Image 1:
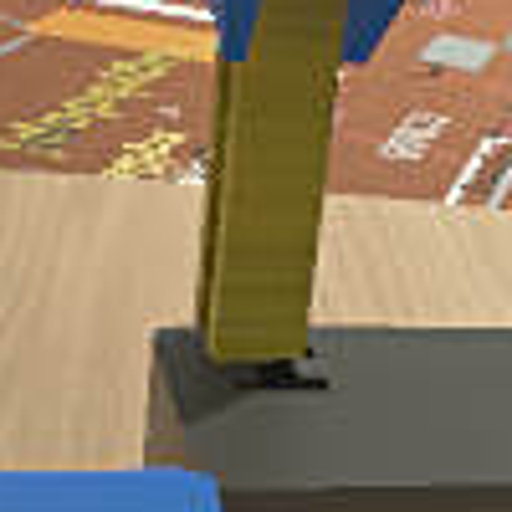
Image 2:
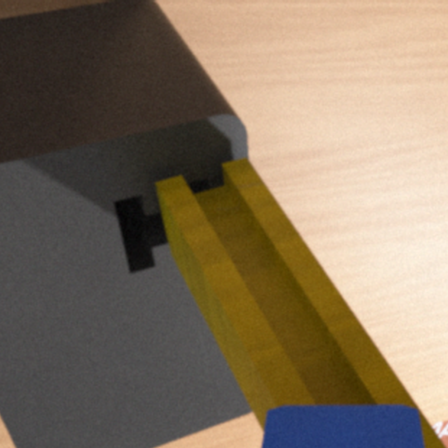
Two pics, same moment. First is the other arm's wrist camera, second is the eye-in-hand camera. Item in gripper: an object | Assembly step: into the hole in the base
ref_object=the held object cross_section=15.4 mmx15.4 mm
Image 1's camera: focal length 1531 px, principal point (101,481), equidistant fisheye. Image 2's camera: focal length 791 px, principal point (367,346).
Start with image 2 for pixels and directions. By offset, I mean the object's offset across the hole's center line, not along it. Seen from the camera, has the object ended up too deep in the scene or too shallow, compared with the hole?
Too shallow
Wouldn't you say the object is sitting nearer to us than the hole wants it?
Yes
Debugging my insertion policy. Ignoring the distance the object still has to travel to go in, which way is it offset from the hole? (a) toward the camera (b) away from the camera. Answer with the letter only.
a
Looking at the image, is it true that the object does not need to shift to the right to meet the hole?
Yes
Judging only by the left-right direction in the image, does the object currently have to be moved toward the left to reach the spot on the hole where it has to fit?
Yes
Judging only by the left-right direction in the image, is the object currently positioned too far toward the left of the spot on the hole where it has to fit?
No
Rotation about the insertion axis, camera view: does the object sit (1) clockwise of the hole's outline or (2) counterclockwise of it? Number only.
2
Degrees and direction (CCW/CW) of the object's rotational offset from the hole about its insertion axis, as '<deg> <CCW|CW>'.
2 CCW
